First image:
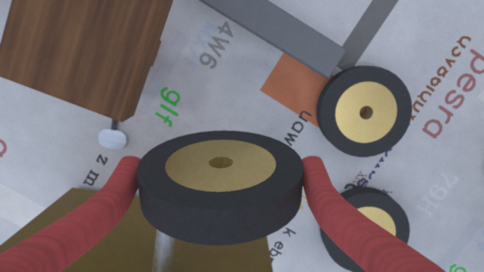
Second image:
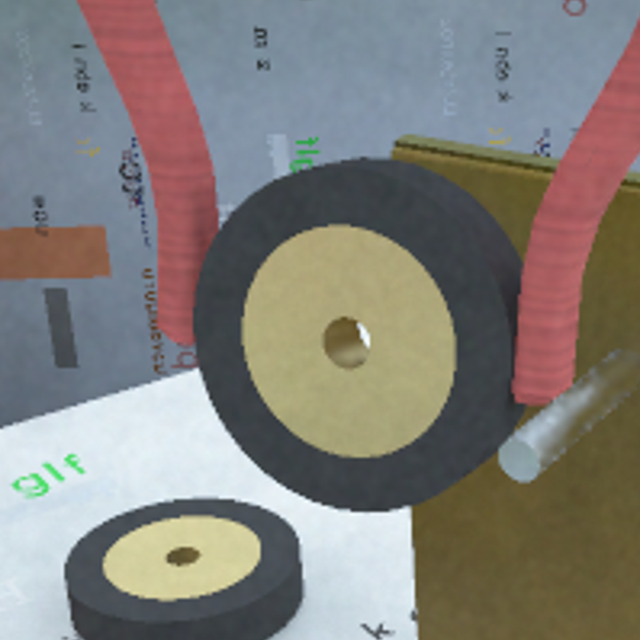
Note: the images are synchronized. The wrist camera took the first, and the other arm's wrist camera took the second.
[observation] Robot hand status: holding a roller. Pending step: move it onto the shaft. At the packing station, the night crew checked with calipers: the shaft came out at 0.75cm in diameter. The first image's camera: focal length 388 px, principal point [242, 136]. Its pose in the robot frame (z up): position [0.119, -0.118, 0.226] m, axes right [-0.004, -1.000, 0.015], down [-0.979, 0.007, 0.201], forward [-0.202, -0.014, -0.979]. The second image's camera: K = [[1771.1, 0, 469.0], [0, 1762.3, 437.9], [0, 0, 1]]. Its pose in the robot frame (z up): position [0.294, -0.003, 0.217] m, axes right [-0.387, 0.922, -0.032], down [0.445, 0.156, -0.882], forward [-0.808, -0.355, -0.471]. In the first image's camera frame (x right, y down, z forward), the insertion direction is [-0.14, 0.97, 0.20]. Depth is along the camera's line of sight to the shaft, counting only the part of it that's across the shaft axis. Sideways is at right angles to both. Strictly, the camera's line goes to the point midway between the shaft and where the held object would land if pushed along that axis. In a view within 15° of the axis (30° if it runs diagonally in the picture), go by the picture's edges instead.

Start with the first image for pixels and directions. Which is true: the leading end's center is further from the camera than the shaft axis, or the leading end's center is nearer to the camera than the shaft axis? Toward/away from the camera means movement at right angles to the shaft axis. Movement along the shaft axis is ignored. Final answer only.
Nearer
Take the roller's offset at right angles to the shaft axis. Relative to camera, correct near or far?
Far
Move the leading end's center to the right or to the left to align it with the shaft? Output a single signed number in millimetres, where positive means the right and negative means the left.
-18
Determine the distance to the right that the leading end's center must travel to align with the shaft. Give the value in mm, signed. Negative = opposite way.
-18
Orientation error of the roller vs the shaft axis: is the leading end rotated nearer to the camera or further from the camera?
Further
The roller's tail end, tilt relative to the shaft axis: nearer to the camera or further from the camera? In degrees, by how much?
12° nearer
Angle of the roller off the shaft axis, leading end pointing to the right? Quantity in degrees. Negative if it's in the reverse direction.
+9
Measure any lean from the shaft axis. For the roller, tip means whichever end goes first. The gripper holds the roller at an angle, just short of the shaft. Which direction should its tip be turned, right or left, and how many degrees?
Left, 9 degrees
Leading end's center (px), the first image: [221, 194]
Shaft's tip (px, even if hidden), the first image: [171, 186]
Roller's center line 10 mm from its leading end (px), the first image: [221, 168]
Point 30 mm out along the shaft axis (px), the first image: [180, 109]
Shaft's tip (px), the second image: [518, 460]
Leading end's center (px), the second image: [382, 327]
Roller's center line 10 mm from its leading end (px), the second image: [352, 340]
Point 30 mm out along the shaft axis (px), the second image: [413, 549]
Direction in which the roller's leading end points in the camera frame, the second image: [0.38, -0.25, 0.89]
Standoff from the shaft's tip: 7 mm
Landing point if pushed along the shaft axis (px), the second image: [407, 310]
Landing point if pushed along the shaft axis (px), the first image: [218, 215]
